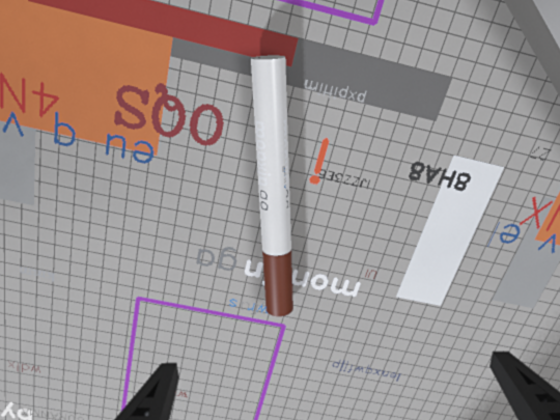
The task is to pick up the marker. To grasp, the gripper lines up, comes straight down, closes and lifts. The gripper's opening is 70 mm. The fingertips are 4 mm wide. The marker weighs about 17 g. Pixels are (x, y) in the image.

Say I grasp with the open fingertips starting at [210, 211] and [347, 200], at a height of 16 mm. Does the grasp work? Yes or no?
No
